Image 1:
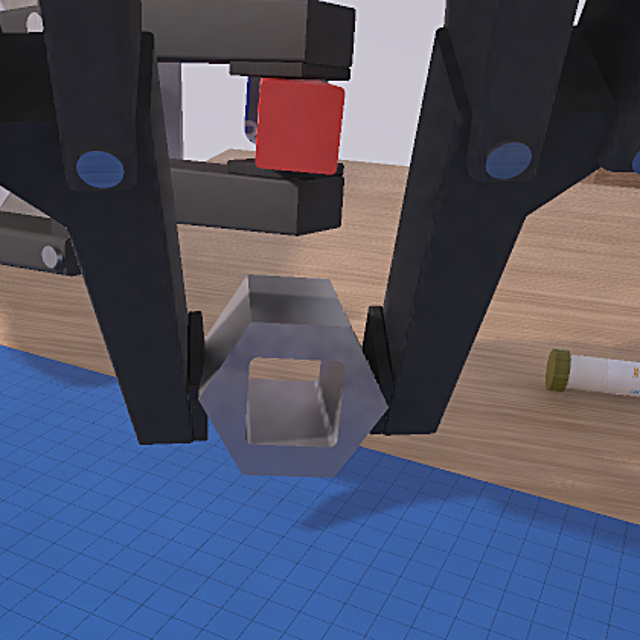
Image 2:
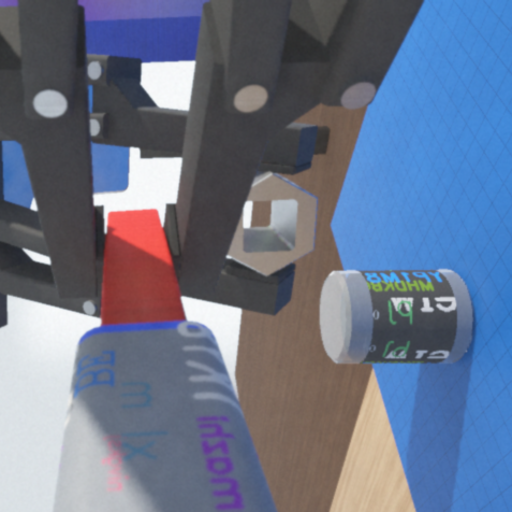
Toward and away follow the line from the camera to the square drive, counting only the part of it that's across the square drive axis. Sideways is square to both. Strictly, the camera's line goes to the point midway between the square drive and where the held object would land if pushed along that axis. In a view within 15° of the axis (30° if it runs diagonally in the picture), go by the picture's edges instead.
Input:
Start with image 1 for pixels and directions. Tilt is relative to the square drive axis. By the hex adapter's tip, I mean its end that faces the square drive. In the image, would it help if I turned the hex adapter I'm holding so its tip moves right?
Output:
Yes
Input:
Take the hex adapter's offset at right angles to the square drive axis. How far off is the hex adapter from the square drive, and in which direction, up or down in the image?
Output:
34 mm down
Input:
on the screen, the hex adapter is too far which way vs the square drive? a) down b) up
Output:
a
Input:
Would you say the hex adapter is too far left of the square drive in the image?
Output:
Yes
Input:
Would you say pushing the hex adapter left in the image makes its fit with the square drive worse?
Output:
Yes
